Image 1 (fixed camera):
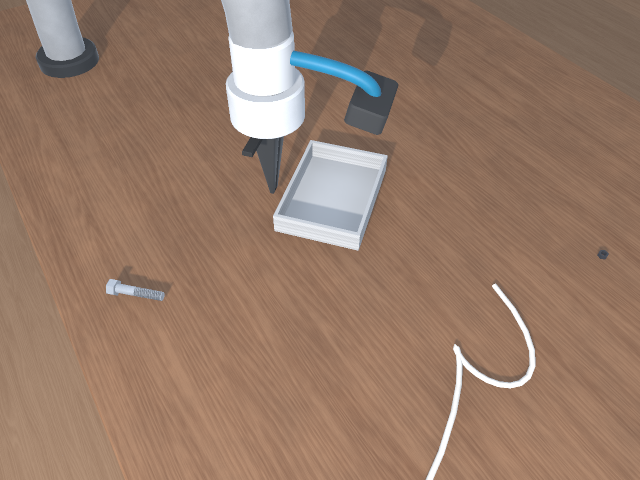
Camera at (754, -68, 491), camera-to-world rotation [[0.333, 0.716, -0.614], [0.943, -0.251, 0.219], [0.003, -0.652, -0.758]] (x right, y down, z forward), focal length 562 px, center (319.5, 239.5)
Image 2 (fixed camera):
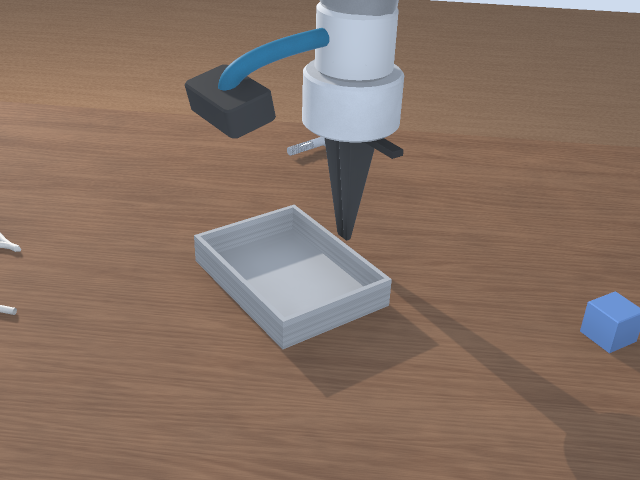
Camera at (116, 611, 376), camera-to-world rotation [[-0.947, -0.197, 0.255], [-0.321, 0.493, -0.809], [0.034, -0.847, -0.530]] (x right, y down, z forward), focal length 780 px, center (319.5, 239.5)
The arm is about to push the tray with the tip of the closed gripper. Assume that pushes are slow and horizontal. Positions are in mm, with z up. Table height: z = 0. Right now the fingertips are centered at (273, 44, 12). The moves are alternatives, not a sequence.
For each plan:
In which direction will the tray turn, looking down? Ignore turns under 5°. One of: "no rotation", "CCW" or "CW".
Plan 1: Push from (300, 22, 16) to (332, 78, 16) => CCW
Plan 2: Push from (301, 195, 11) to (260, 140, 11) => CCW
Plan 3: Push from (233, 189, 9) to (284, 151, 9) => CW
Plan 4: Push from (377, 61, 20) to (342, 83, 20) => no rotation
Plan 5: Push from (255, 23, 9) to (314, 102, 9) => CCW
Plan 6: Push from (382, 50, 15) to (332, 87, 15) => no rotation
